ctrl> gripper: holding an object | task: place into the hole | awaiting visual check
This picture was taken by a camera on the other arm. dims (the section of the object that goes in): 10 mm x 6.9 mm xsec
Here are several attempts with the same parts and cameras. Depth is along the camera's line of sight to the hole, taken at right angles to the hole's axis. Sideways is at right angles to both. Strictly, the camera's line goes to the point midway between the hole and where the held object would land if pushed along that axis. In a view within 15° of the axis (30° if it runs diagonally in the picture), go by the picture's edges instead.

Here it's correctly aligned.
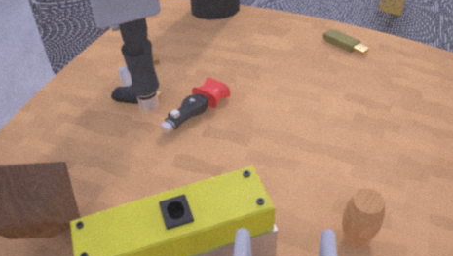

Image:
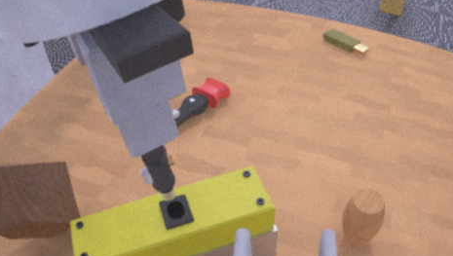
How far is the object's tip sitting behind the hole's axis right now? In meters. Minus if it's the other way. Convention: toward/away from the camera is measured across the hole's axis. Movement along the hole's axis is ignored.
-0.0044
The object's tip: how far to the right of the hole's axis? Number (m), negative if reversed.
-0.0013
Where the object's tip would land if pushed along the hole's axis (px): (175, 217)
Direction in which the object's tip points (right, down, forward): [0.05, 0.59, 0.81]

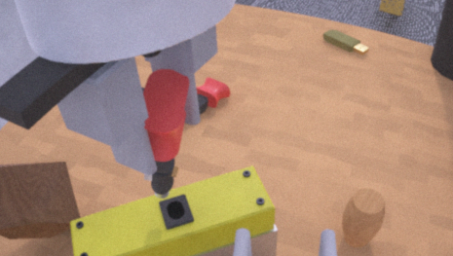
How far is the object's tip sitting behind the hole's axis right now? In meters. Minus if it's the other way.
+0.0043
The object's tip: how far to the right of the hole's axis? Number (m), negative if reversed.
-0.0034
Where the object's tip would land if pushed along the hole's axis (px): (166, 205)
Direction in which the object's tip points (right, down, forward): [-0.23, 0.41, 0.88]

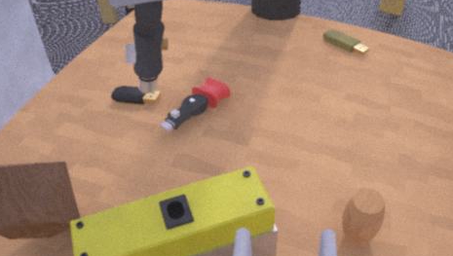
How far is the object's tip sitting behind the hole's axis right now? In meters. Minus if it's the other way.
+0.0028
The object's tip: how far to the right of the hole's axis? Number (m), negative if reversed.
+0.0013
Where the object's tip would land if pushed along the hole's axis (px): (177, 205)
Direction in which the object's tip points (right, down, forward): [-0.19, 0.55, 0.81]

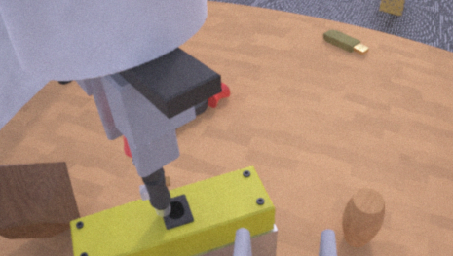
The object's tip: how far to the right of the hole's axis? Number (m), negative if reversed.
-0.0055
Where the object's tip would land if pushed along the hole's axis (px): (164, 212)
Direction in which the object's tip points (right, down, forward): [-0.01, 0.62, 0.79]

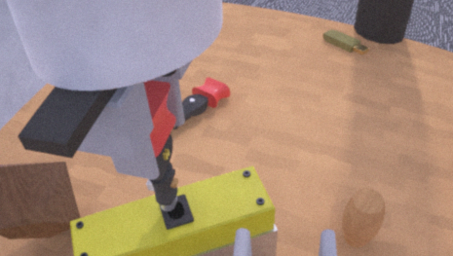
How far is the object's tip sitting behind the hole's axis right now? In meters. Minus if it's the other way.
+0.0036
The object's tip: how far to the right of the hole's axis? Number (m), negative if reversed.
-0.0021
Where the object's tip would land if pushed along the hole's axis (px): (169, 205)
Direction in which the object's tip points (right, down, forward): [-0.04, 0.55, 0.83]
